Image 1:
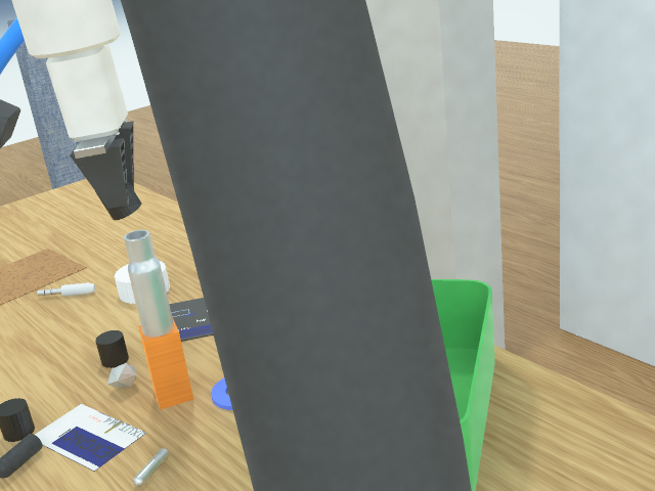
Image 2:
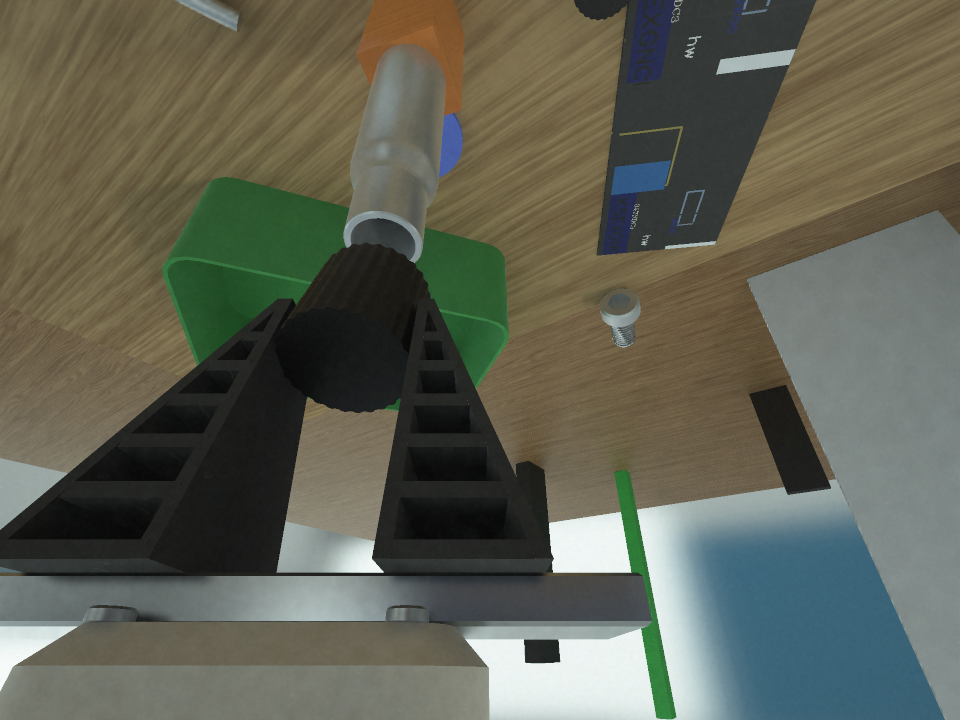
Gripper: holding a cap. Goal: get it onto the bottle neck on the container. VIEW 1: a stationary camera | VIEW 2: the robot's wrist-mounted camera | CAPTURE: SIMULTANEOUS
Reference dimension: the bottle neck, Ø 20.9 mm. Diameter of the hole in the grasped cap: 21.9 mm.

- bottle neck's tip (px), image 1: (136, 234)
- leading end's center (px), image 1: (127, 210)
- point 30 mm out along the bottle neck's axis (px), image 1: (128, 200)
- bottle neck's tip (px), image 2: (383, 244)
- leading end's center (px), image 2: (376, 294)
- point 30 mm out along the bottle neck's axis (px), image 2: (367, 334)
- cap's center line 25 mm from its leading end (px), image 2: (346, 361)
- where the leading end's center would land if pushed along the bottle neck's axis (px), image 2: (386, 234)
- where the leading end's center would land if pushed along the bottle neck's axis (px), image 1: (132, 234)
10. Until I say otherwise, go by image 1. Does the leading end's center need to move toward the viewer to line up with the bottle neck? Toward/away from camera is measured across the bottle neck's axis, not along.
yes
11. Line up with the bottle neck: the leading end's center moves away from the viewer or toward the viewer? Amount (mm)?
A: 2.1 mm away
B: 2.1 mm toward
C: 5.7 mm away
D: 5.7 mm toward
B
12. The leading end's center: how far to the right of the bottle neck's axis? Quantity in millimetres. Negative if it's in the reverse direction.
-2.9
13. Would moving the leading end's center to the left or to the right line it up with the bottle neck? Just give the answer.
right
